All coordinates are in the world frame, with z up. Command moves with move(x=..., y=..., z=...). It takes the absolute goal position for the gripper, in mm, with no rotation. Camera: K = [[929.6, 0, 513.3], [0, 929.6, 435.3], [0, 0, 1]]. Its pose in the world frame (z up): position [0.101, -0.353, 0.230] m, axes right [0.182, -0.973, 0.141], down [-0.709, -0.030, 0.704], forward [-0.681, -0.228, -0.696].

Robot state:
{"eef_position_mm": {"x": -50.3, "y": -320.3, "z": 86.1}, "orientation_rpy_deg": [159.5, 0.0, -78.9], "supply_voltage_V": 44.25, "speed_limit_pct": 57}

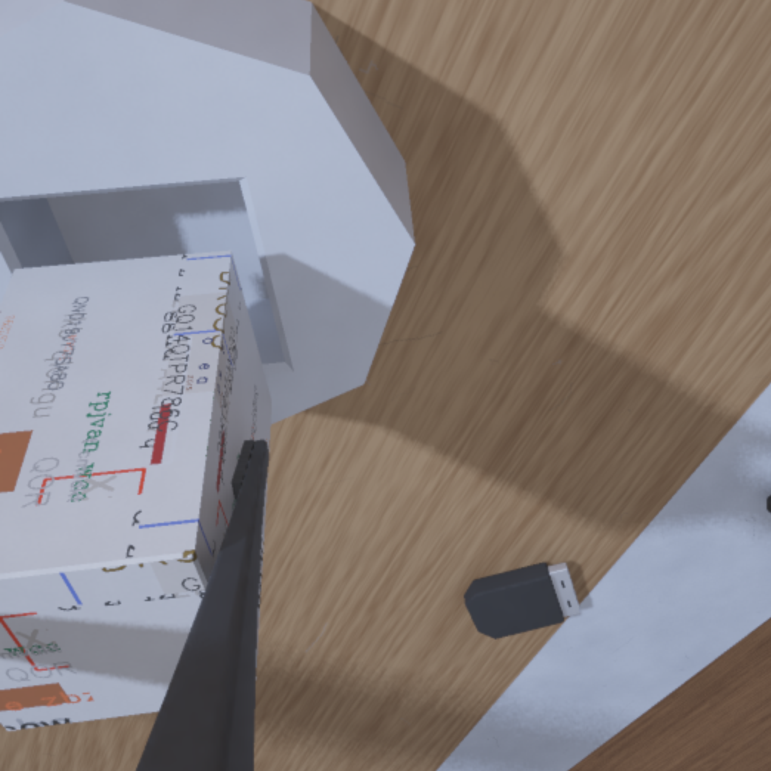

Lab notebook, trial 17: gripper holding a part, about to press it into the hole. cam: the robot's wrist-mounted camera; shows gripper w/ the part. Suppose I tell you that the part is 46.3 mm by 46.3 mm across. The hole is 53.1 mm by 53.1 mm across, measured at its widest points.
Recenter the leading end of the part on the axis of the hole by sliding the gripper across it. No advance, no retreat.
move(x=-43.4, y=-319.0, z=86.1)
